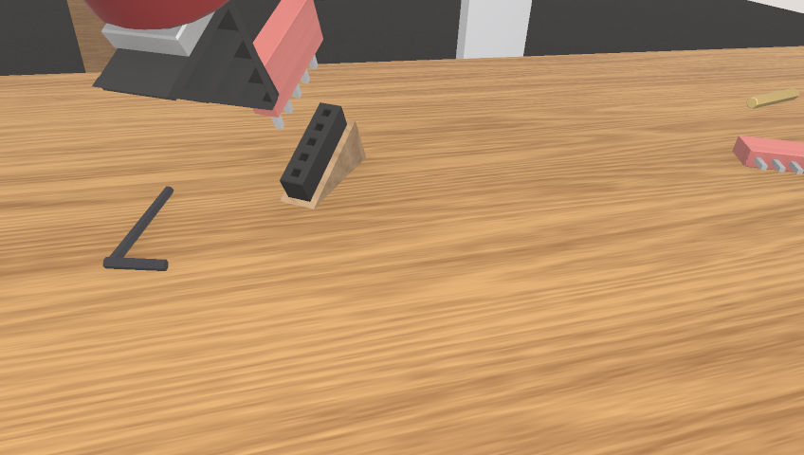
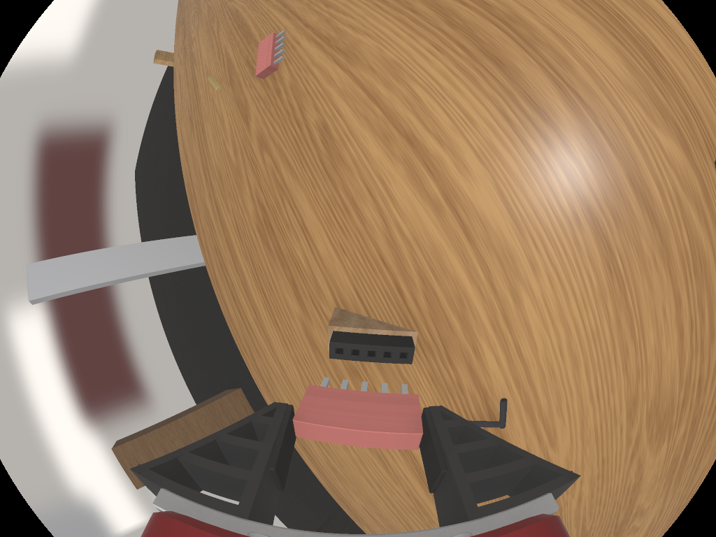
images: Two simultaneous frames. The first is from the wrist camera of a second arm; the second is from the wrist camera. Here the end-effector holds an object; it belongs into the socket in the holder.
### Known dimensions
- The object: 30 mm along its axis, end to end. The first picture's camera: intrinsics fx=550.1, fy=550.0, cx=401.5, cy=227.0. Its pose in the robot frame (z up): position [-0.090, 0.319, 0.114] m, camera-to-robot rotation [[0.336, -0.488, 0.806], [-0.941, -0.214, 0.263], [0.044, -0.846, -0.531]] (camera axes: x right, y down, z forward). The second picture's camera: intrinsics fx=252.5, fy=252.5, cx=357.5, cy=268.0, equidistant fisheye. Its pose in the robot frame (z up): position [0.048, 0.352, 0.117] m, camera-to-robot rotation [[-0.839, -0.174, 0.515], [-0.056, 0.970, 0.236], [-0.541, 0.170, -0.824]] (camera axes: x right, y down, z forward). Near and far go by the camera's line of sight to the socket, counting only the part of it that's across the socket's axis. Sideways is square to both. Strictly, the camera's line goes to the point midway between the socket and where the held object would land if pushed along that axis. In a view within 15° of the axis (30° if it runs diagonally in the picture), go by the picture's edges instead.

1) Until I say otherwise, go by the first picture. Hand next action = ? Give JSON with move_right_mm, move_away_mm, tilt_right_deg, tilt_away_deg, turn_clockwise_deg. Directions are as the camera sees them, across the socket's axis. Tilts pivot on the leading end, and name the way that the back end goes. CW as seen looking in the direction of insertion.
{"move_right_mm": -1.9, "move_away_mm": -1.4, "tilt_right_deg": -2, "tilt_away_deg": -2, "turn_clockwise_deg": 1}
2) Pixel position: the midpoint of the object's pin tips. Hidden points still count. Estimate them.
(297, 95)
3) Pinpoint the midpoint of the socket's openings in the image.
(311, 141)
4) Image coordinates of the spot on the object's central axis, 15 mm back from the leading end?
(287, 64)
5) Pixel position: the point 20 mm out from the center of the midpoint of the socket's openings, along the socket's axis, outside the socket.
(297, 107)
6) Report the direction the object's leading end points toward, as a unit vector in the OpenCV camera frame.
[0.10, 0.54, 0.83]
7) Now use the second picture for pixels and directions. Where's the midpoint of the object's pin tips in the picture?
(365, 383)
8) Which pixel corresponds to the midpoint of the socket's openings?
(371, 354)
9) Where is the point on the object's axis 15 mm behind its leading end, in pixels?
(361, 408)
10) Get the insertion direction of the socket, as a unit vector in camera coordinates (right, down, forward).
[0.07, -0.23, 0.97]
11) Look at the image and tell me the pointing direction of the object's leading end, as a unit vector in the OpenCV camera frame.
[0.12, -0.22, 0.97]
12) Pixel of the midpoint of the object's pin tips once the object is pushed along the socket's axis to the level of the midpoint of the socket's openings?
(367, 353)
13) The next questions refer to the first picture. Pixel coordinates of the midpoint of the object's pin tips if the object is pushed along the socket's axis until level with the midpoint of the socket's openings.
(314, 137)
